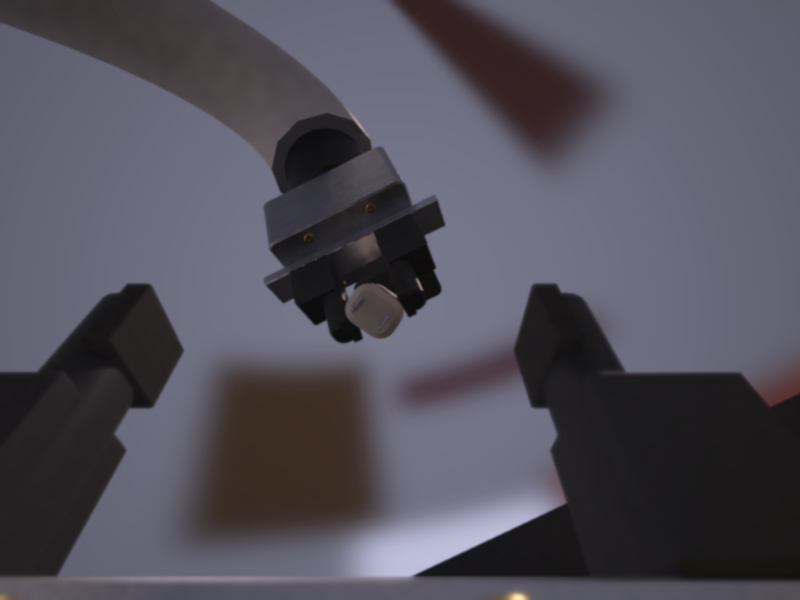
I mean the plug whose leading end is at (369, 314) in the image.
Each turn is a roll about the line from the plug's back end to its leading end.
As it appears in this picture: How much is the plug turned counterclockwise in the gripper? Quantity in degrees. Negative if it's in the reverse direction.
30
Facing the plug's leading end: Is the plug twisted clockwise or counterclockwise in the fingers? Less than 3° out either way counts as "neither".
Counterclockwise
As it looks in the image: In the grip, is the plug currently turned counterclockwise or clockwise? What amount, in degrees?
Counterclockwise, 30°
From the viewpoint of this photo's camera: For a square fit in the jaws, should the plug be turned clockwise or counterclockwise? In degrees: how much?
Clockwise, 30°
